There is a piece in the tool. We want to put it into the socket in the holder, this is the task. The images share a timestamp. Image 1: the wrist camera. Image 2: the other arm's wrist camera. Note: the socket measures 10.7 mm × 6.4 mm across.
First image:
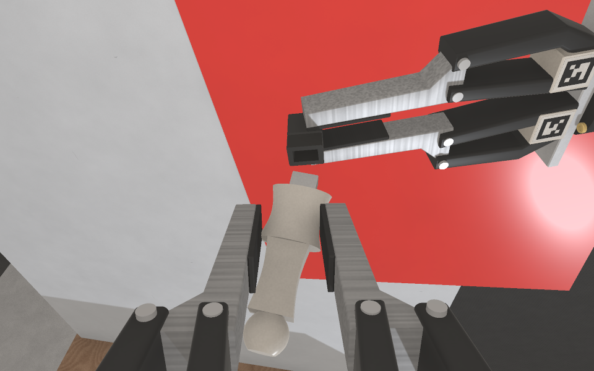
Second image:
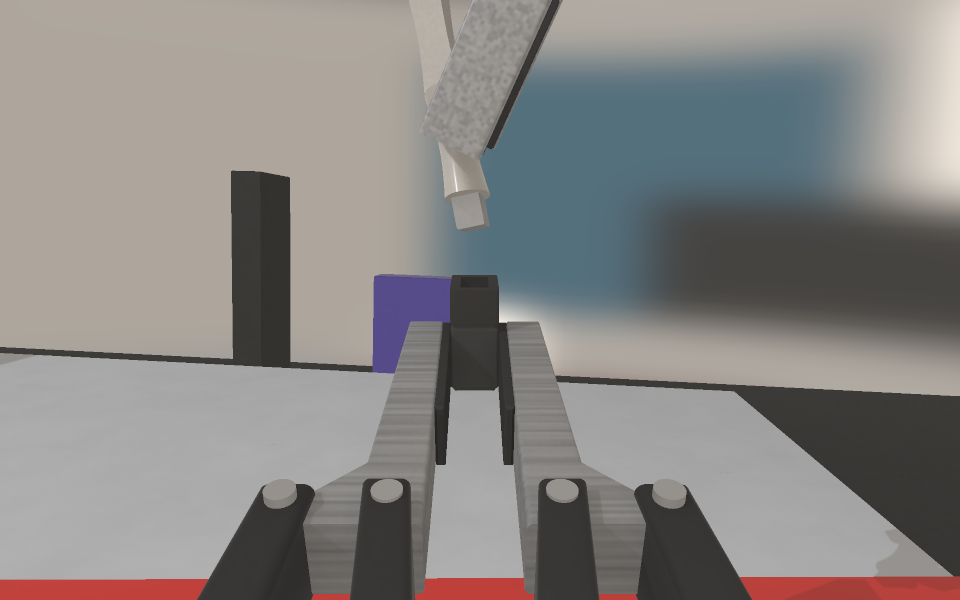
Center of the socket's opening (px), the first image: (305,155)
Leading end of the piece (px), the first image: (305,176)
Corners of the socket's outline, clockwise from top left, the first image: (292,151), (317,149), (318,160), (293,162)
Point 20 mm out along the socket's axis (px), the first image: (305,190)
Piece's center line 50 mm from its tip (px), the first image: (275,298)
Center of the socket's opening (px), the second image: (474,282)
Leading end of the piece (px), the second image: (474,228)
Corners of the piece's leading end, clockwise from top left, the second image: (457,229), (483,224), (489,227), (465,232)
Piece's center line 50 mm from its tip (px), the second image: (430,7)
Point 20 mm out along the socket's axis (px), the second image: (474,193)
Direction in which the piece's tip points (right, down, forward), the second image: [0.19, 0.98, 0.01]
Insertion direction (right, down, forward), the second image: [0.00, 0.97, 0.25]
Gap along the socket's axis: 12 mm
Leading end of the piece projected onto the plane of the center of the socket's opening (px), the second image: (474,282)
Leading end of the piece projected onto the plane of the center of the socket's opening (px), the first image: (305,156)
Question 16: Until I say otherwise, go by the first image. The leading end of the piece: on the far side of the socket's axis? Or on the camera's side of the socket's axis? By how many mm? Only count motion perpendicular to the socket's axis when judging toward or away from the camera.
0 mm
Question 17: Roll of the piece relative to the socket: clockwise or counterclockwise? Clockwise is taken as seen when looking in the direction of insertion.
Clockwise
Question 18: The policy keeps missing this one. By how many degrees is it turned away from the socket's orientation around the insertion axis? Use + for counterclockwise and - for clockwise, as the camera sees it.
-7°
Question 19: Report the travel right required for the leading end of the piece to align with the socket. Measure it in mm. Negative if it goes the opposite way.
0
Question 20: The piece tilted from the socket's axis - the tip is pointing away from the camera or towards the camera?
Towards
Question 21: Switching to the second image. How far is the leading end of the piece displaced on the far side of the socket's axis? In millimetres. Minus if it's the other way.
0
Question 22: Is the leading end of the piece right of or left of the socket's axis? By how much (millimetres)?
0 mm
